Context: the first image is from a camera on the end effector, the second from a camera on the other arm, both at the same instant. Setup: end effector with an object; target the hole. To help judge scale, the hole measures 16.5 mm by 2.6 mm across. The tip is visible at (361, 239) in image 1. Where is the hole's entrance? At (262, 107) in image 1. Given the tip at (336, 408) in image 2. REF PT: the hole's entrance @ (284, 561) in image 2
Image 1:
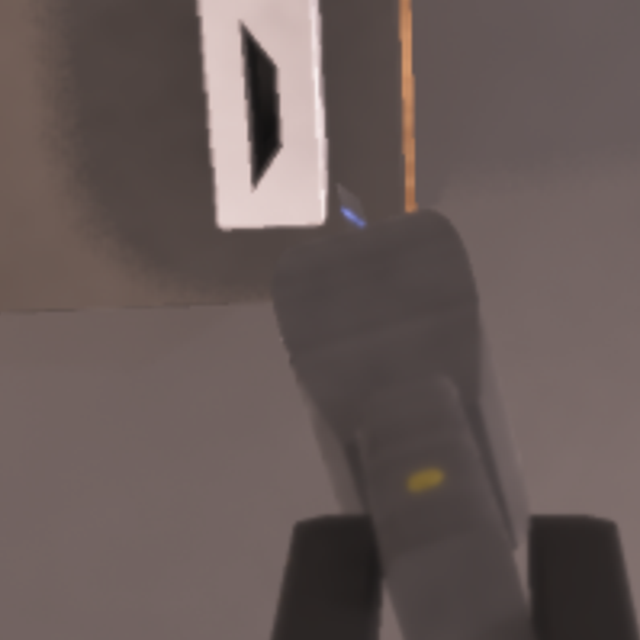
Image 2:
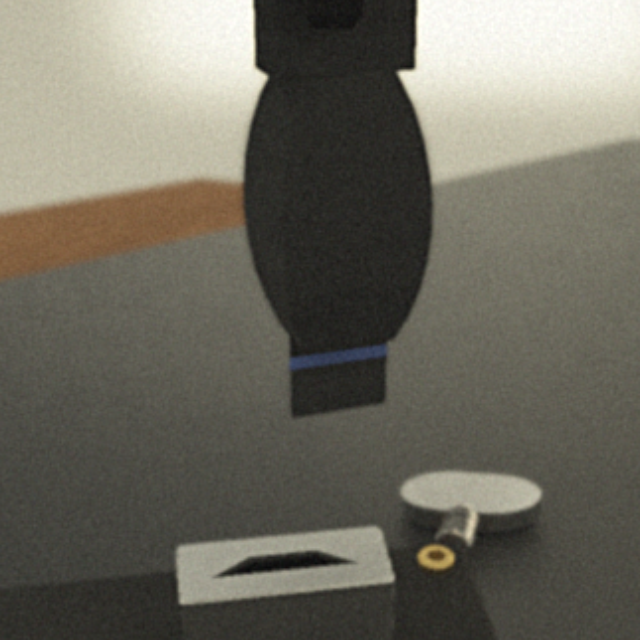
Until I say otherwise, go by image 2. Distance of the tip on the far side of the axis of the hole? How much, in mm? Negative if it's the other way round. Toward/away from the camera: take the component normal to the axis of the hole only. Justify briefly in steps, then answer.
Image 2: tip at (336, 408), hole at (284, 561)
Image 1: tip at (361, 239), hole at (262, 107)
Let g be the gap along the axis, d the offset away from image 2's camera, and s the offset to the right in image 2
s ≈ 7.6 mm
In image 2 it looks 20.5 mm out along the axis: 0.77 g + 0.64 d - 0.02 s = 20.5
In image 1 it looks 12.6 mm across the axis (right is positive): 0.98 d + 0.19 s = 12.6
Solving: g = 17.4 mm, d = 11.4 mm
Answer: 11.4
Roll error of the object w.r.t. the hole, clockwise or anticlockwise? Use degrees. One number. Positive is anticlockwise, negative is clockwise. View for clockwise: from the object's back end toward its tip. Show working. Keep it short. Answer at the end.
Across its tip, its midline runs from (293, 415) to (379, 401)
Matched to the hole, that would run from (290, 411) to (382, 405)
So it's rolled about 13° anticlockwise
Answer: 13
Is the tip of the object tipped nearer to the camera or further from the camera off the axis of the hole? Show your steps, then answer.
Tip at (336, 408)
30 mm back along its center line: (336, 189)
If it were straight, that would be at (335, 198)
The difference has a component of 10.4 px further from the camera
At about 3.28 px/mm, that's 10.4 / 3.28 = 3.2 mm
Its back end leans asin(3.2 / 30) = 6° that way, so its tip points nearer to the camera
Answer: nearer
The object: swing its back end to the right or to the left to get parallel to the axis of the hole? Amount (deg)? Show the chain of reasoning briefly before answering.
Tip at (336, 408)
30 mm back along its center line: (336, 189)
If it were straight, that would be at (335, 198)
The difference has a component of 2.2 px to the right
At about 8.22 px/mm, that's 2.2 / 8.22 = 0.3 mm
Its back end leans asin(0.3 / 30) = 1° that way, so its tip points to the left
Answer: left, 1°
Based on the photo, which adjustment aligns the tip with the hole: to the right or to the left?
left
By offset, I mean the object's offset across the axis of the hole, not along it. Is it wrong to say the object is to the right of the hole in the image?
No
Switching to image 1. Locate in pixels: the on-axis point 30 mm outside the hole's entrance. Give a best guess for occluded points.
(237, 204)
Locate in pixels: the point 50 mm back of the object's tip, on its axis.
(447, 552)
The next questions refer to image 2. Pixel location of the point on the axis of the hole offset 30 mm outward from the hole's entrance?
(276, 371)
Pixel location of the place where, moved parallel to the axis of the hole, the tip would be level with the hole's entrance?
(337, 509)
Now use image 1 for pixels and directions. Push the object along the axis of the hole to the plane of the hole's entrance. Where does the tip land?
(361, 180)
